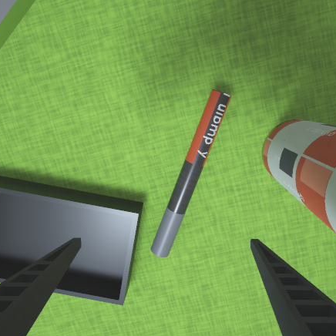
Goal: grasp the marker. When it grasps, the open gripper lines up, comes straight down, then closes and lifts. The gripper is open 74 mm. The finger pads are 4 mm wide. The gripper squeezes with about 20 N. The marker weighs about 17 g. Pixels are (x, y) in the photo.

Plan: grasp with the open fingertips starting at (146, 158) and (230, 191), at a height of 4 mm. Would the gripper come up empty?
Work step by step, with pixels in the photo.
Way in: clear.
The fingers overlap it by 12 mm from their tips.
Width at the pads: 15 mm
Once gripped, the pads press on it head-on.
Weight: about 17 g
Center of mass: (189, 176), 0 mm horizontally from the middle of where it's gripped
The pads can hold that.
Answer: No
